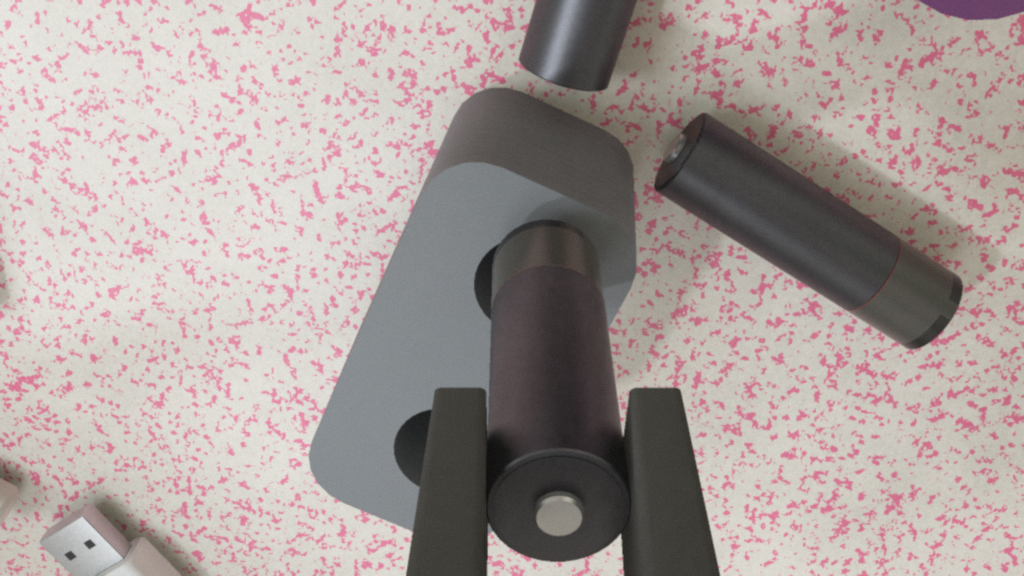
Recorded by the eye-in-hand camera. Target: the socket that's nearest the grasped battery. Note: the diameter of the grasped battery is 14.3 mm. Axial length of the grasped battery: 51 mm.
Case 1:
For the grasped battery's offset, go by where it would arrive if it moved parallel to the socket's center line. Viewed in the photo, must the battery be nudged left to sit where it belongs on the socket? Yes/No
Yes
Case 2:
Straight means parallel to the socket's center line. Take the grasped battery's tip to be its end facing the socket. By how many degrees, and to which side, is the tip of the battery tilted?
5° to the left
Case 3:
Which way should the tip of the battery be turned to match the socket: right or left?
Right
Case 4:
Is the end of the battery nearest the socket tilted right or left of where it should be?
left
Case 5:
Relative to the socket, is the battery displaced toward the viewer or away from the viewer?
Toward the viewer
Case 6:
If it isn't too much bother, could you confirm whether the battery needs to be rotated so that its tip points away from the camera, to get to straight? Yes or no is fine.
Yes
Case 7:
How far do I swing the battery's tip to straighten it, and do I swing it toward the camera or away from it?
3°, away from the camera
